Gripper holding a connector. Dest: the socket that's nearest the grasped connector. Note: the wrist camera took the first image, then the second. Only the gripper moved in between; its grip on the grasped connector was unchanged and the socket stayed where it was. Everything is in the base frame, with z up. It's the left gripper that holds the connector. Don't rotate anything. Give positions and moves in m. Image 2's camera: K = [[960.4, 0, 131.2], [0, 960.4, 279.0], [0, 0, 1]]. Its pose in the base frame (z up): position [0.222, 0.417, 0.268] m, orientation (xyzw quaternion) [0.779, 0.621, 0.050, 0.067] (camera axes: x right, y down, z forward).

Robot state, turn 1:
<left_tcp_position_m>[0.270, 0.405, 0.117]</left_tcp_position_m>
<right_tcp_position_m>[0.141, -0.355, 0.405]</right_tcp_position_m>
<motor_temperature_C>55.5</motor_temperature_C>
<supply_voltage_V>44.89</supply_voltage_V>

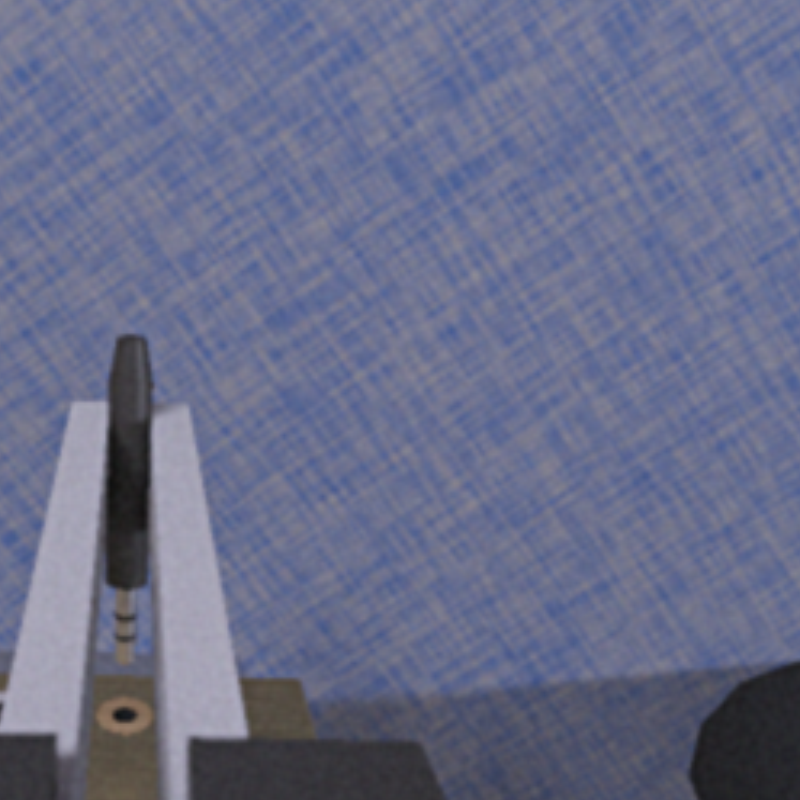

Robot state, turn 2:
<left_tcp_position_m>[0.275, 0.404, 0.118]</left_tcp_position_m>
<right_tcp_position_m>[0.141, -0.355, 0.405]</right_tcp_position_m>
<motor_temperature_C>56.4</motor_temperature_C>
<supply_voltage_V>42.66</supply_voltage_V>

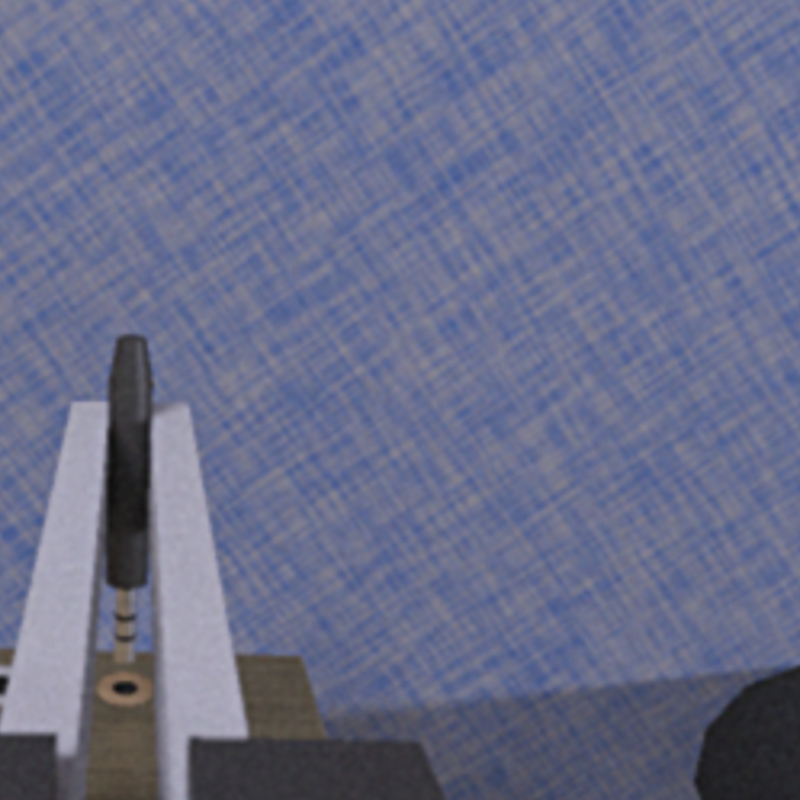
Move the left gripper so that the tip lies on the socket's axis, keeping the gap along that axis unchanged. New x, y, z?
[0.275, 0.404, 0.118]
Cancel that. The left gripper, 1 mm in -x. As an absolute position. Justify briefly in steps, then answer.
Now at [0.275, 0.404, 0.118]
Move by [-0.001, 0.000, 0.000]
x: 0.275 - 0.001 = 0.274
y: 0.404 + 0.000 = 0.404
z: 0.118 + 0.000 = 0.118
Answer: [0.274, 0.404, 0.118]
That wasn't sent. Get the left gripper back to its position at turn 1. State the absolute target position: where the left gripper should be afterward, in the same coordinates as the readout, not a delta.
[0.270, 0.405, 0.117]
